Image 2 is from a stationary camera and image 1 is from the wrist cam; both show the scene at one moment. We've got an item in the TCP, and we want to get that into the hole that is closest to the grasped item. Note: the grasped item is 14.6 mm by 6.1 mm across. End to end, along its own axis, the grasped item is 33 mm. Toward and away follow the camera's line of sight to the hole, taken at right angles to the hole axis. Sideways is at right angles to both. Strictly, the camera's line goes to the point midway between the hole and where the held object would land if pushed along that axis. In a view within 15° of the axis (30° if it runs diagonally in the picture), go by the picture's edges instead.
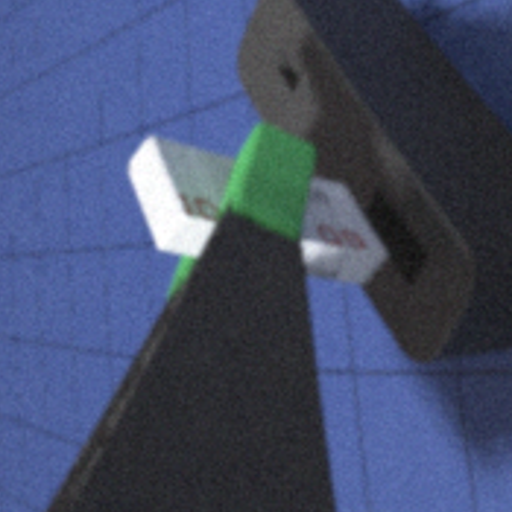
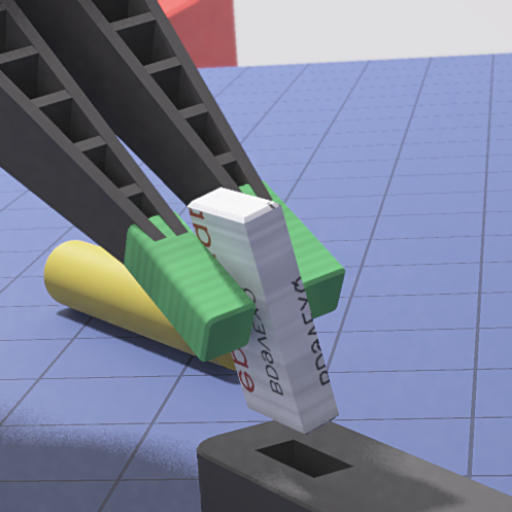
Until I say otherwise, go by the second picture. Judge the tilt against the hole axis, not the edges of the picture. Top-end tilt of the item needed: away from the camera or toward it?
The top end needs tilting 8° away from the camera.
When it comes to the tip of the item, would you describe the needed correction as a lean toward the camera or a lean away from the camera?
Toward
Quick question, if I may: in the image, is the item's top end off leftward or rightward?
It is off 11° leftward.
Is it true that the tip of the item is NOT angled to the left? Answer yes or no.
yes
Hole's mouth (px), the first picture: (394, 236)
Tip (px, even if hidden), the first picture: (356, 234)
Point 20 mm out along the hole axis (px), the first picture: (267, 241)
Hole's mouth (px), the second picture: (303, 458)
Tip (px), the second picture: (293, 414)
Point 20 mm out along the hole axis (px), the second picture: (295, 323)
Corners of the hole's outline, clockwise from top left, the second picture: (254, 450), (293, 439), (354, 466), (313, 478)
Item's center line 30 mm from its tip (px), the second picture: (238, 222)
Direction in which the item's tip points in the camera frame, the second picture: [0.26, 0.87, 0.41]
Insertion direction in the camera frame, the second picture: [0.07, 0.95, 0.29]
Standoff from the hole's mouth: 6.8 mm
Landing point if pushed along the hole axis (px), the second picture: (296, 459)
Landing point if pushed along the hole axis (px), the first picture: (397, 232)
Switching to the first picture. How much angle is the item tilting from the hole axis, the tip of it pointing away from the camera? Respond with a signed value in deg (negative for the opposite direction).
10
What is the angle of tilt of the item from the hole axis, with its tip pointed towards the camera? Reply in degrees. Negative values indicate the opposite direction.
-10
